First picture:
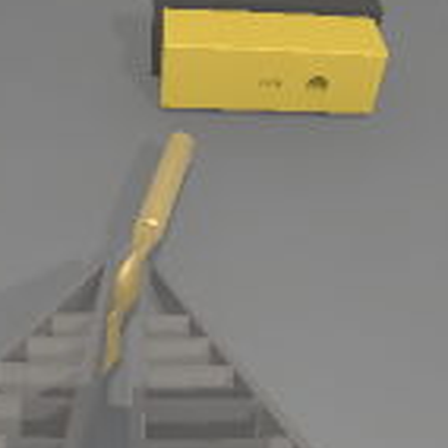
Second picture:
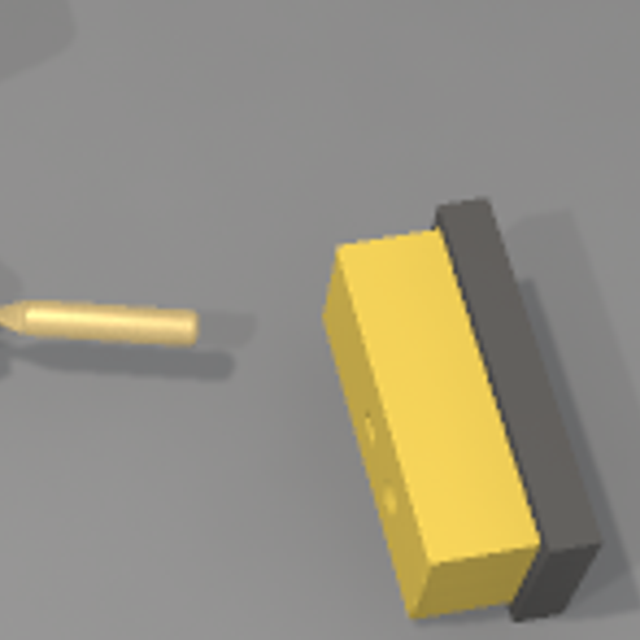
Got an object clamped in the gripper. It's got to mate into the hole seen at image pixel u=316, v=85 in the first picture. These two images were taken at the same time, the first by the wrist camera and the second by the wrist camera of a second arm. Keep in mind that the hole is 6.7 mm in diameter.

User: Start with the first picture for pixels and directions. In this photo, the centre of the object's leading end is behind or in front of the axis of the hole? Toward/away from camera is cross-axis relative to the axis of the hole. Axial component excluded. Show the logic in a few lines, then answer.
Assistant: The first picture: leading end at [182, 140], hole at [316, 85]
The second picture: leading end at [197, 329], hole at [389, 497]
Let g be the gap along the axis, d the offset away from the first picture's camera, and s the offset to the right in the first picture
s ≈ -38.6 mm
In the first picture it looks 4.1 mm out along the axis: 0.64 g + 0.76 d + 0.11 s = 4.1
In the second picture it looks 29.4 mm out along the axis: 0.97 g + 0.19 d - 0.16 s = 29.4
Solving: g = 26.1 mm, d = -11.0 mm
Final answer: in front
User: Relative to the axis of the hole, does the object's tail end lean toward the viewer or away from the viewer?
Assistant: toward
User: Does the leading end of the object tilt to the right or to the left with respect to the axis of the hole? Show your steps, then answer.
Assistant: Leading end at [182, 140]
50 mm back along its center line: [124, 294]
If it were straight, that would be at [188, 304]
The difference has a component of 60.7 px to the left
At about 4.78 px/mm, that's 60.7 / 4.78 = 12.7 mm
Its tail end leans asin(12.7 / 50) = 15° that way, so its leading end points to the right
Final answer: right
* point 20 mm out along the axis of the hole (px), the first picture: [329, 131]
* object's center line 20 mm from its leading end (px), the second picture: [87, 321]
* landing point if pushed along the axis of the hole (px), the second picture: [335, 305]
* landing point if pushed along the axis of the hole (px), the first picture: [180, 78]
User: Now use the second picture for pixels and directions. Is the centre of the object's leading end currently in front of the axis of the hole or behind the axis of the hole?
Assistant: behind
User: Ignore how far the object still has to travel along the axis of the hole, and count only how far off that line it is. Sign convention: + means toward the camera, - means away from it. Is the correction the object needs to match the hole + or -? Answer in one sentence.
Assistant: The correction is +.
